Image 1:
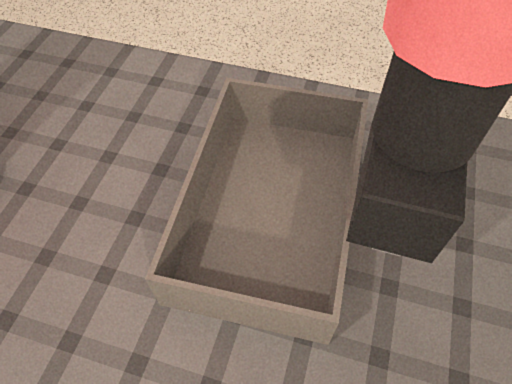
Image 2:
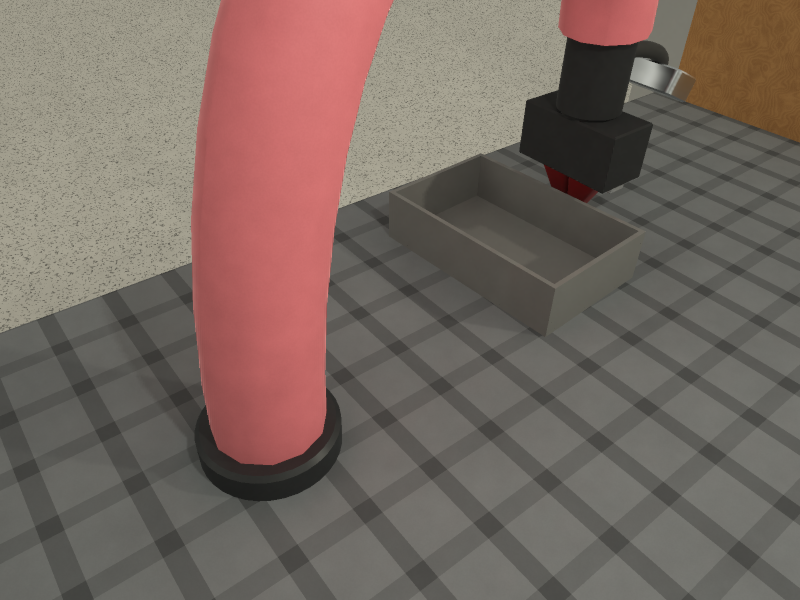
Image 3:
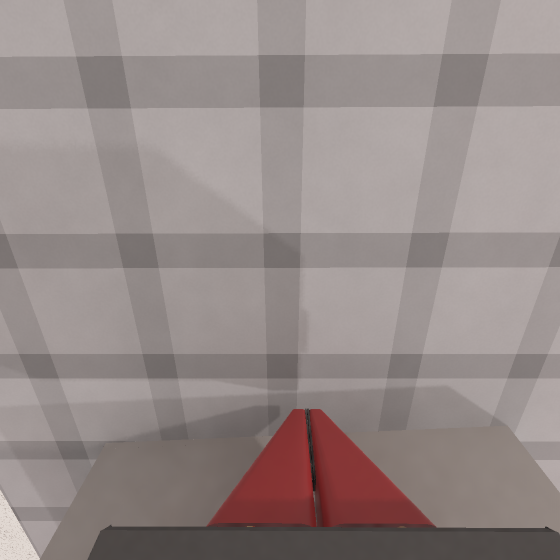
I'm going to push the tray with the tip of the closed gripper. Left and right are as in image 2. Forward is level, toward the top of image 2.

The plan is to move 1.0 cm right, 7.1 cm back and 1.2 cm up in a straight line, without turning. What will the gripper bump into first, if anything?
The tray
